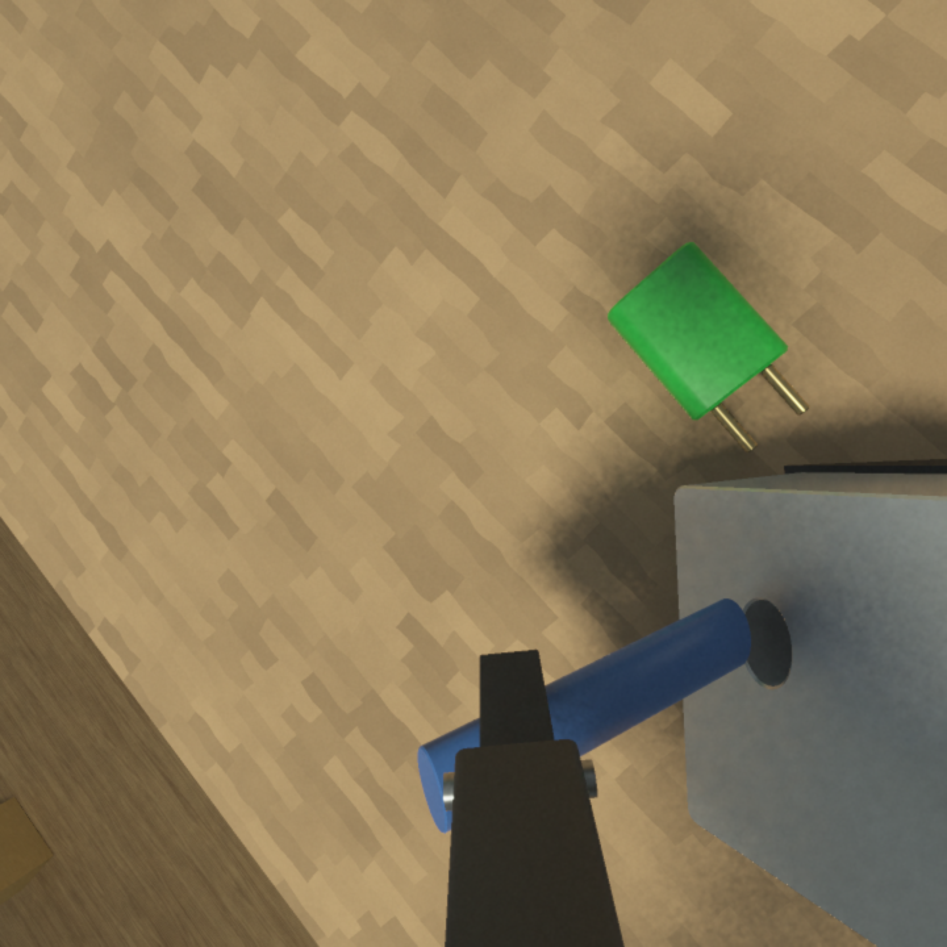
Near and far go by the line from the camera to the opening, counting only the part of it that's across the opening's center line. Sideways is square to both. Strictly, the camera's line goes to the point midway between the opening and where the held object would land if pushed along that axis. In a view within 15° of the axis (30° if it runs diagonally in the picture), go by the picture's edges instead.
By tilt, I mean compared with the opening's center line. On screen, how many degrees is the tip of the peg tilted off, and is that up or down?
9°, up
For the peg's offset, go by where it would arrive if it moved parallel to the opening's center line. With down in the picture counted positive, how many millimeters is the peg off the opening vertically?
-4.6 mm
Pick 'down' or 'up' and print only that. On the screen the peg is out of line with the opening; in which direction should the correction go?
down
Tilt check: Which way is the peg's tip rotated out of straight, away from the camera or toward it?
The tip is rotated 5° toward the camera.
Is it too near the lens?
No
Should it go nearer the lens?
Yes
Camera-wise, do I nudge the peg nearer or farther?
nearer
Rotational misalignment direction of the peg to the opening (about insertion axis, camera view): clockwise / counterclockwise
clockwise
